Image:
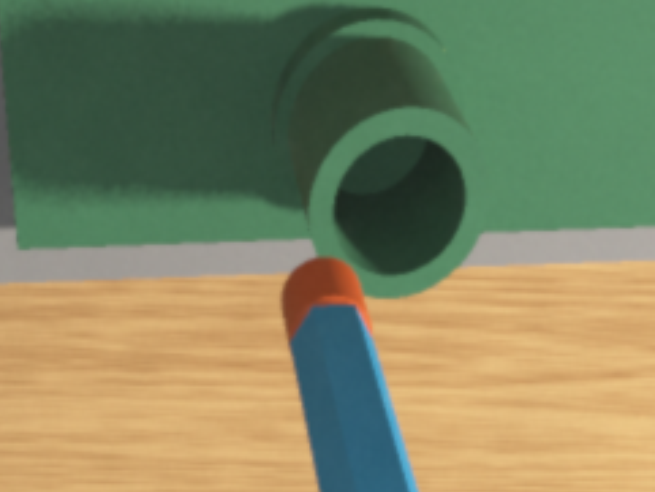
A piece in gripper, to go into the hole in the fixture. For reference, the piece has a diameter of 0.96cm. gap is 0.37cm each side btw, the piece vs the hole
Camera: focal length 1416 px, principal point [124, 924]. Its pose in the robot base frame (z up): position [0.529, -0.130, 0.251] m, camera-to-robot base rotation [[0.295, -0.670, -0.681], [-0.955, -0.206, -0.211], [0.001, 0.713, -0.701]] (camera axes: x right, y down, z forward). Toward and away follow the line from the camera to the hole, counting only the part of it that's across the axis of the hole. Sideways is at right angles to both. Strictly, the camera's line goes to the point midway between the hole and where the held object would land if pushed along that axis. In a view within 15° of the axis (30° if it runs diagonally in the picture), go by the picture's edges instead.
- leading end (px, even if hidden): [319, 294]
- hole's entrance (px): [399, 207]
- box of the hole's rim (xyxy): [332, 135, 466, 275]
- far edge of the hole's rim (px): [416, 270]
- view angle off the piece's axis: 22.7 degrees
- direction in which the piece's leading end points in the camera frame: [0.00, -0.71, 0.70]
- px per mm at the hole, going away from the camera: 7.8
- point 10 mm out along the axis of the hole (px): [410, 236]
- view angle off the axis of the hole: 21.0 degrees
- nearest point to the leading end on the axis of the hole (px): [421, 267]
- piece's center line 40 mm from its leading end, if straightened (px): [358, 453]
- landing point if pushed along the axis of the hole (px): [304, 233]
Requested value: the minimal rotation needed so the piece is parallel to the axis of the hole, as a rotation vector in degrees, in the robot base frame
[0, 0, 0]
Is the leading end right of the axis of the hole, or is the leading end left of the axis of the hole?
left
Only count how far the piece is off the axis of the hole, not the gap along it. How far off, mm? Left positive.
12 mm
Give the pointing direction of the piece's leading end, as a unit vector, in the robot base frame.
[0.00, 0.00, -1.00]
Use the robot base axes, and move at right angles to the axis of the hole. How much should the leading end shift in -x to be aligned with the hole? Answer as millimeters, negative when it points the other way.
-7
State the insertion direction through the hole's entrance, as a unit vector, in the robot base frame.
[0.00, 0.00, -1.00]
